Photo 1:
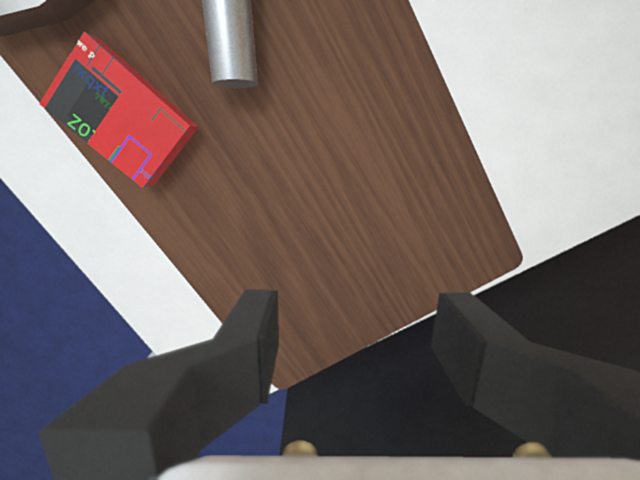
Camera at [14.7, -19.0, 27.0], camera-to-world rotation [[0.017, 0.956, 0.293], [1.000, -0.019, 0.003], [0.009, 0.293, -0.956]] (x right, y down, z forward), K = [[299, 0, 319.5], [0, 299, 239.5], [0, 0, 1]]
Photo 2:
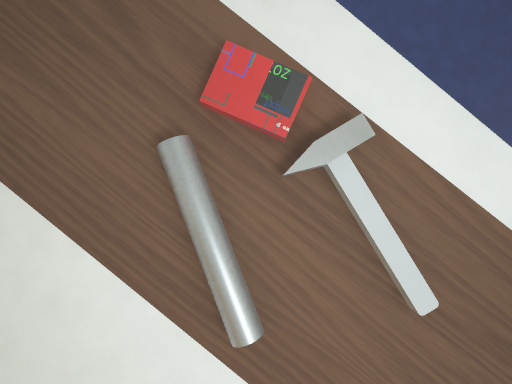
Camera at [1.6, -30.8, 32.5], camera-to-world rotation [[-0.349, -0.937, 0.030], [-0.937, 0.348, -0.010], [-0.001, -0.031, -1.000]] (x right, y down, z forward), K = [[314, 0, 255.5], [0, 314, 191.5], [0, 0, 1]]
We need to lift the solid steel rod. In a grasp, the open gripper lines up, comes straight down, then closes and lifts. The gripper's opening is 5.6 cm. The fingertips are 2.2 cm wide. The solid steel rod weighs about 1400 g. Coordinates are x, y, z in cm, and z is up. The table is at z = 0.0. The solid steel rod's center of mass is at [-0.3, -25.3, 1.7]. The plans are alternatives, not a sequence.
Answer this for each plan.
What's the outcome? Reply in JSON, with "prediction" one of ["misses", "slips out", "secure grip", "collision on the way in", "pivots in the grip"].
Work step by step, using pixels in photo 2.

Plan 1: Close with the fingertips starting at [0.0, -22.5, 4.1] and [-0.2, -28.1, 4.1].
Open fingertips: [176, 249] and [235, 229]
Their height above the table: 4.1 cm
Way in: clear.
Between the pads: nothing. They close 0.8 cm short of it.
Answer: {"prediction": "misses"}

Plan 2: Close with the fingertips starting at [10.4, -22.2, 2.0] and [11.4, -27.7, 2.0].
Open fingertips: [142, 147] and [192, 118]
Their height above the table: 2.0 cm
Way in: clear.
The fingers overlap it by 1.4 cm from their tips.
They meet a corner or a slope.
That's too steep for friction to hold.
Answer: {"prediction": "slips out"}
